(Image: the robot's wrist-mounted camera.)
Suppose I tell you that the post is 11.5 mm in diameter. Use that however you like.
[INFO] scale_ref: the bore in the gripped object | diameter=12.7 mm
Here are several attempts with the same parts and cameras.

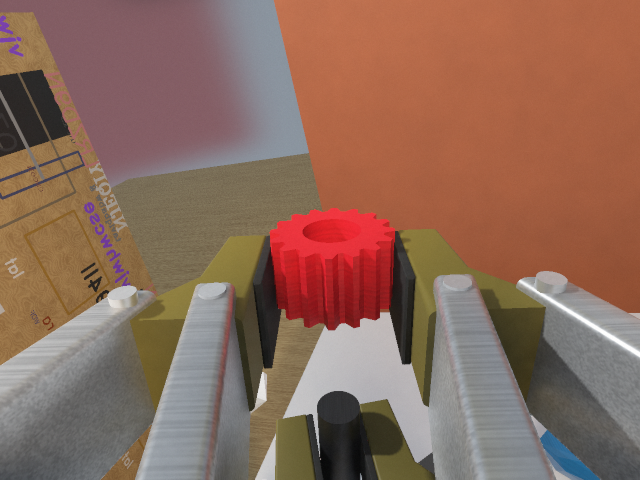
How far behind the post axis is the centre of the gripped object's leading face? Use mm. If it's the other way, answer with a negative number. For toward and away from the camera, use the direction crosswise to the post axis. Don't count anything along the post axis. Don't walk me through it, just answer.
0

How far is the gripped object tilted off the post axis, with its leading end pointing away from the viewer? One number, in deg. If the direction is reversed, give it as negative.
0

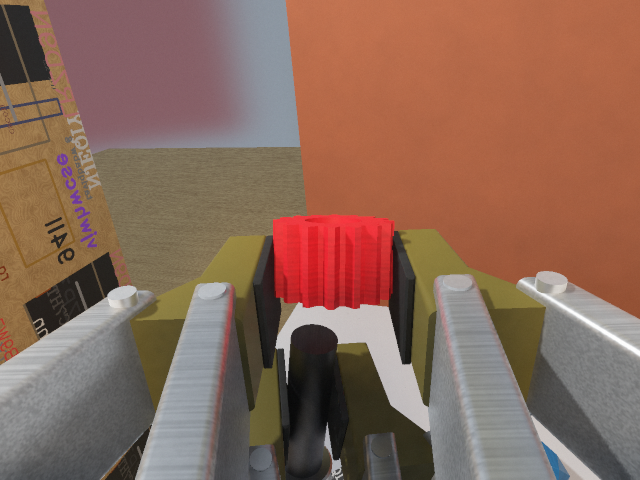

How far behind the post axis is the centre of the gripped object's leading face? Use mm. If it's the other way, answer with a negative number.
0

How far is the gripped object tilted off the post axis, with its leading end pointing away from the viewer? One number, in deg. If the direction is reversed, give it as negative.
-16

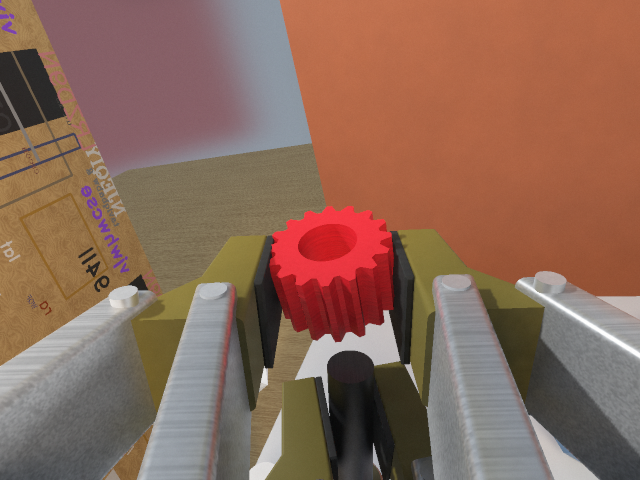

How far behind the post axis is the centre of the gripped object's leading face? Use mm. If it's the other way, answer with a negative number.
4

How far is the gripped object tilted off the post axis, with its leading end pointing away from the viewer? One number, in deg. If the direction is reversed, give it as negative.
12
